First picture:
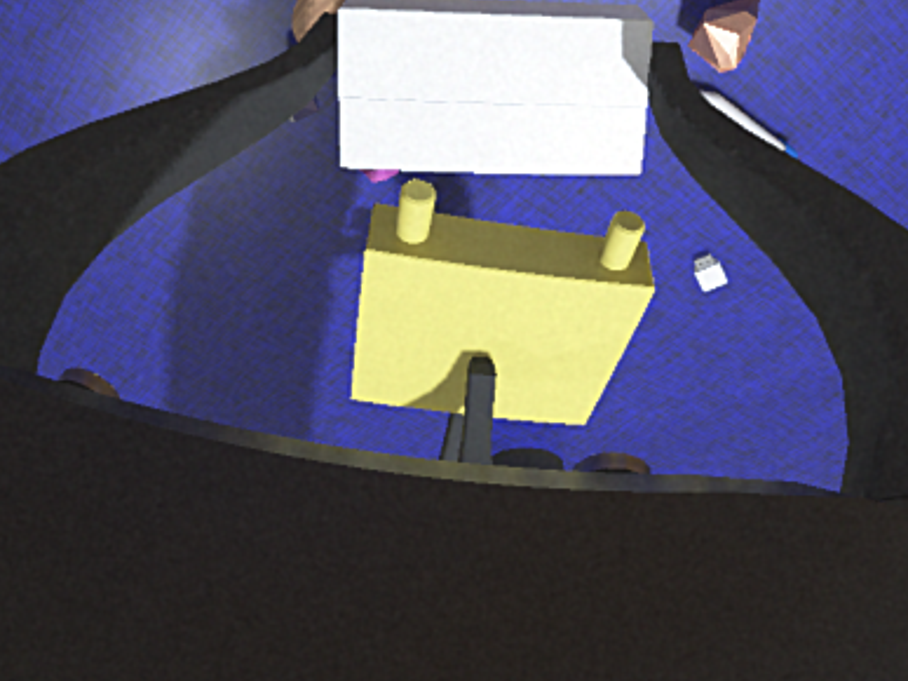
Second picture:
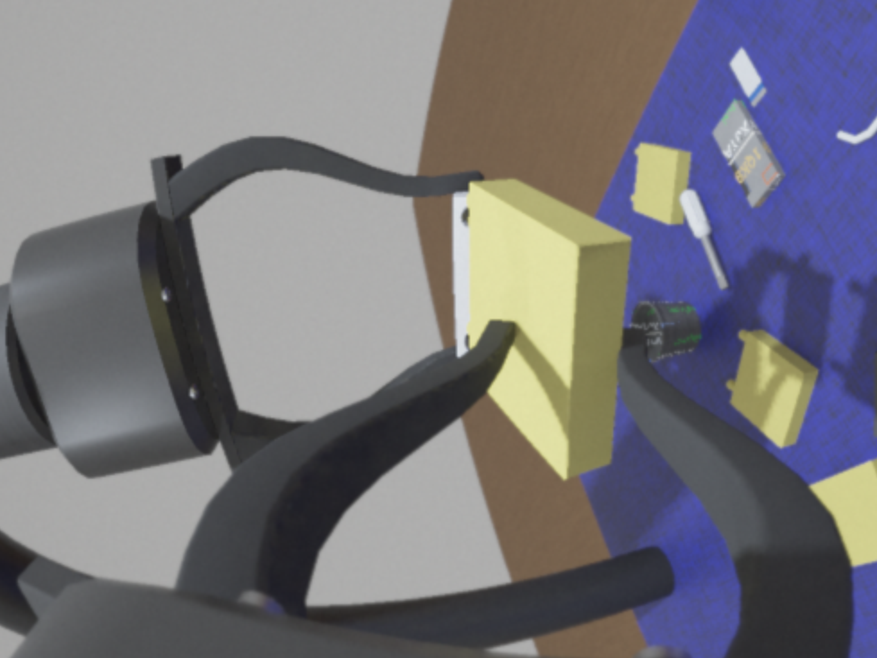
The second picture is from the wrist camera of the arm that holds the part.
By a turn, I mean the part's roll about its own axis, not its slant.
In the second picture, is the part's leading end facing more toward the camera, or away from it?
away
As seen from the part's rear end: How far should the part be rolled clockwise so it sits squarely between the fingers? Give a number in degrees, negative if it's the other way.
-2
